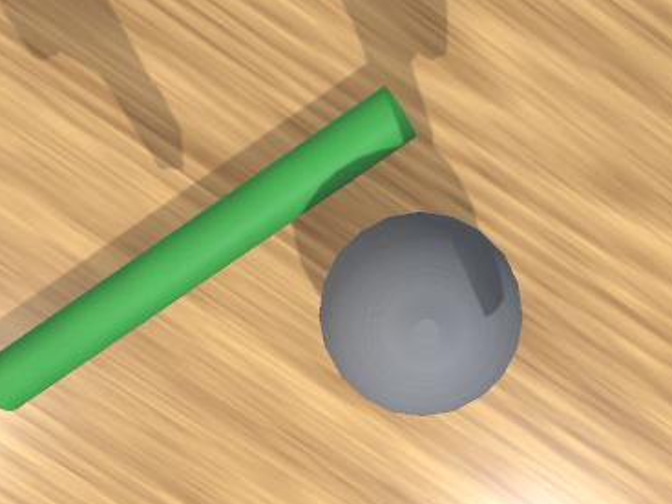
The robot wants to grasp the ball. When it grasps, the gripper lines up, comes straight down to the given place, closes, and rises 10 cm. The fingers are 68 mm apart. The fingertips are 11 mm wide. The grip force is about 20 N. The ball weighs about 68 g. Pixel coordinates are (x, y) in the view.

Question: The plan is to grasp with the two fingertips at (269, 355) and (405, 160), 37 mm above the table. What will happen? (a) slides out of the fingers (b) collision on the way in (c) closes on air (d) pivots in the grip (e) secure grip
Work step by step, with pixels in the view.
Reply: Way in: clear.
The fingers overlap it by 11 mm from their tips.
They meet a corner or a slope.
That's too steep for friction to hold.
Answer: a
